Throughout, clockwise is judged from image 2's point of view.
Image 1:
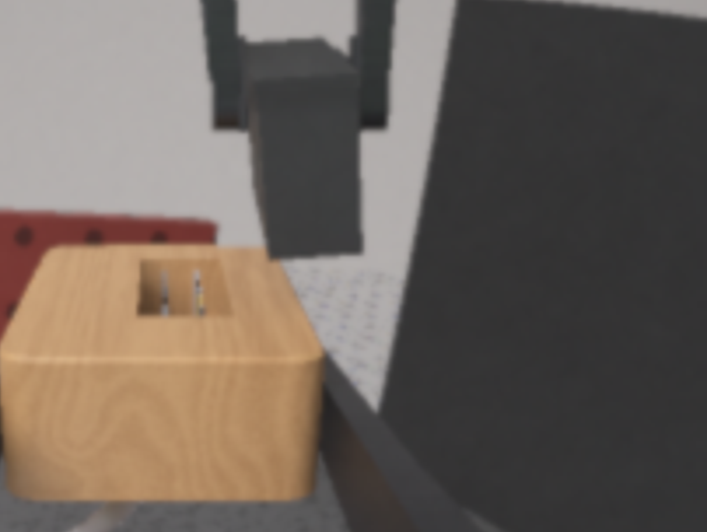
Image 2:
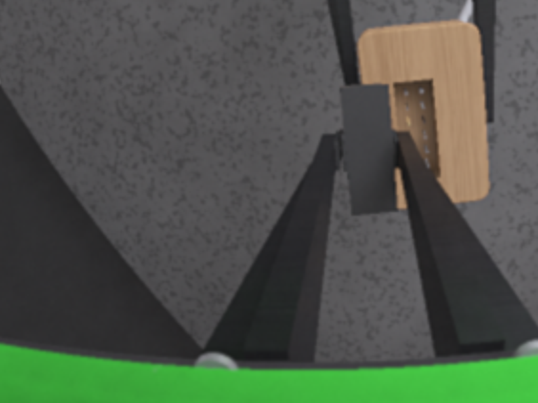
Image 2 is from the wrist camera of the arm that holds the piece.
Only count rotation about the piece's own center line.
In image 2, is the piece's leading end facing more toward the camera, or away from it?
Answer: Away
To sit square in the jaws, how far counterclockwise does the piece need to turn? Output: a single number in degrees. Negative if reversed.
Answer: -2
